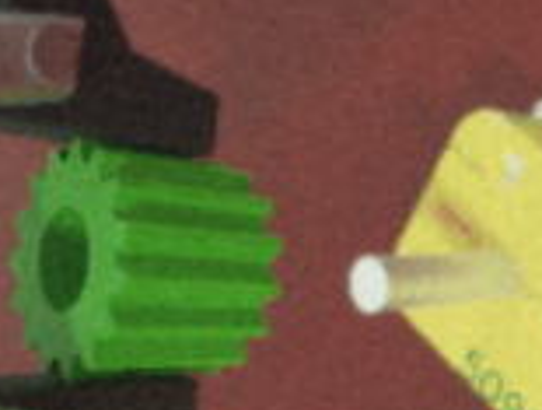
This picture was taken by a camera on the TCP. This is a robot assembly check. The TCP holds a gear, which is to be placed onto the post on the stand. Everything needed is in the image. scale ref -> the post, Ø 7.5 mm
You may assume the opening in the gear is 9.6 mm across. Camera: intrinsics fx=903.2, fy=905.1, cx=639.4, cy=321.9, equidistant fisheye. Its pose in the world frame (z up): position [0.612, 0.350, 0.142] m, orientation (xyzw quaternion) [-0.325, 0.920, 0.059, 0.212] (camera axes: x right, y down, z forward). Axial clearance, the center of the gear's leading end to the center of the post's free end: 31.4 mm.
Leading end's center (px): (211, 268)
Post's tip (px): (368, 284)
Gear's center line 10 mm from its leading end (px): (136, 263)
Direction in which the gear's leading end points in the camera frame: [0.38, 0.00, 0.92]
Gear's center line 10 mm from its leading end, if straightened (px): (129, 273)
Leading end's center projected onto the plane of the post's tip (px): (417, 257)
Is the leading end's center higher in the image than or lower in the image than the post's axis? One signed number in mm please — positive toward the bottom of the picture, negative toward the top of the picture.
-3.1
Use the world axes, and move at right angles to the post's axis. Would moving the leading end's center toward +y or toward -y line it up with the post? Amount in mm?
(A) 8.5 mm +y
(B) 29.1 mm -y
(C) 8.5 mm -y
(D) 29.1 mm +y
A
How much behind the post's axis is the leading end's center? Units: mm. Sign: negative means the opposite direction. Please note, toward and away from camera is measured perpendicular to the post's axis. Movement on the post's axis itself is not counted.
-9.7
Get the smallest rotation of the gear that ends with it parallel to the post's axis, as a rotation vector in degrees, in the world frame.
[-9, 3, 0]
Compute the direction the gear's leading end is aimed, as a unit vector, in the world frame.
[0.06, 0.01, -1.00]
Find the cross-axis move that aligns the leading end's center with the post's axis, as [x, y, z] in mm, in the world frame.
[5.6, 8.5, -1.3]
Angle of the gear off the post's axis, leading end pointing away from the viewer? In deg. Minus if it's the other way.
8.3
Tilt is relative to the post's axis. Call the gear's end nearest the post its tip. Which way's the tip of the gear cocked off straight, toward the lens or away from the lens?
Away
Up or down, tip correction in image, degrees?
Up 5.0°
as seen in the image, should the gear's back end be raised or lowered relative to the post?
it should be lowered.
